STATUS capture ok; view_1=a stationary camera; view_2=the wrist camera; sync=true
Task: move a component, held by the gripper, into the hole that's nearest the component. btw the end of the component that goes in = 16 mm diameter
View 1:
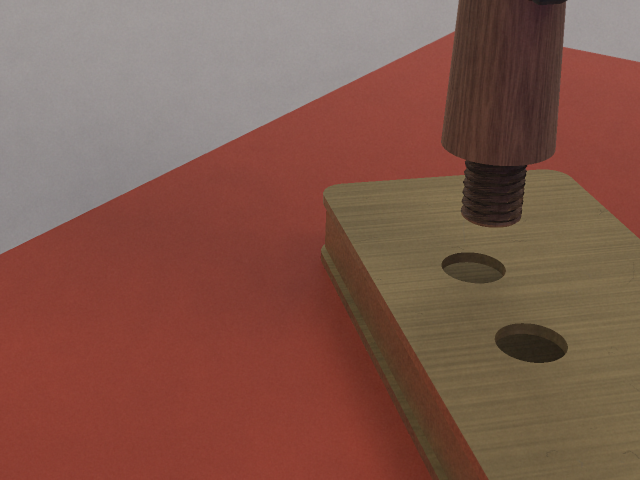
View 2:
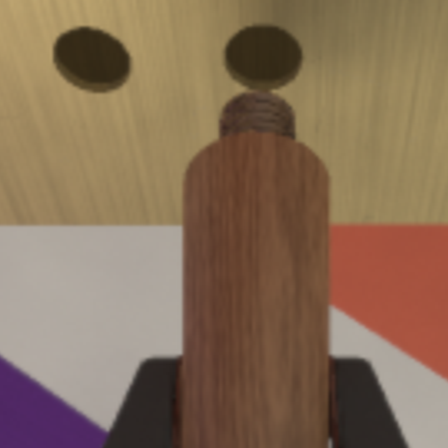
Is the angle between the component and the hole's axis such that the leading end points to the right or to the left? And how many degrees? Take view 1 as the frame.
Right, 1 deg

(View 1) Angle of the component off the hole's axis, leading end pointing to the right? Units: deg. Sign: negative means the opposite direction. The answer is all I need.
+1

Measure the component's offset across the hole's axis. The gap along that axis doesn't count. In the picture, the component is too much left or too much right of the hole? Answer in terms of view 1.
Too much right

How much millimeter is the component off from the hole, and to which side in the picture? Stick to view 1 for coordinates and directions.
3 mm to the right
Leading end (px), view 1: x=490, y=215
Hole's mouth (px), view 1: x=473, y=267
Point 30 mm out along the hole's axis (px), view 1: x=485, y=163
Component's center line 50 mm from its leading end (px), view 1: x=509, y=23
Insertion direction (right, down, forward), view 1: [-0.03, 0.89, 0.46]
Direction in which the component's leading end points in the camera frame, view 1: [-0.02, 0.90, 0.44]
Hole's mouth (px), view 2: x=263, y=59
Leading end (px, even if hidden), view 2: x=257, y=119
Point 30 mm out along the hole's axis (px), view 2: x=259, y=160
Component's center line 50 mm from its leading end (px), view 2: x=255, y=317
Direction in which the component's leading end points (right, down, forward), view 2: [0.01, -0.84, 0.55]
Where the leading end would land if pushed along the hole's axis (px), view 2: x=259, y=69
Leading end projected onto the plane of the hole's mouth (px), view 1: x=484, y=268

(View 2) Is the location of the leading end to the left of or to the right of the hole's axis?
Left

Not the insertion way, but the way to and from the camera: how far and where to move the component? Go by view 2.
3 mm closer to the camera
